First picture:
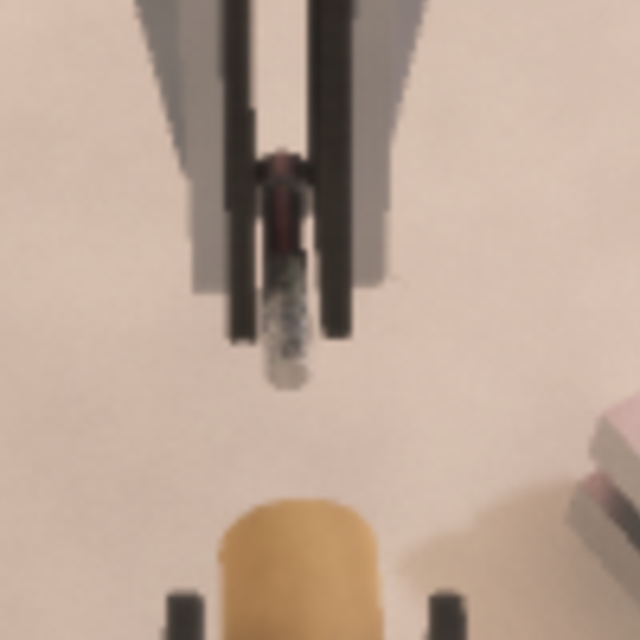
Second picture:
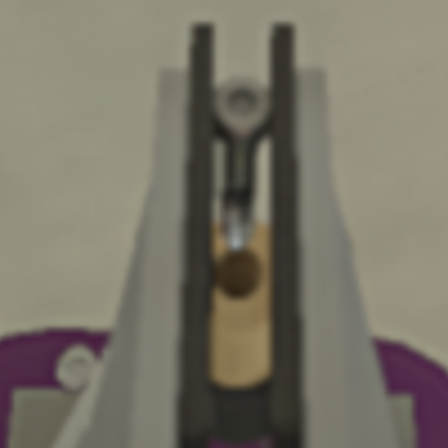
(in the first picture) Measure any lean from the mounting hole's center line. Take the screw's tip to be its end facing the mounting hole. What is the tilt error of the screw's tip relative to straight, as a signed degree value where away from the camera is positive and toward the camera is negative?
-4°
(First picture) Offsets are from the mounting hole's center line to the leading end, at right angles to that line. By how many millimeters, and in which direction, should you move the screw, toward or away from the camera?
1.3 mm away from the camera
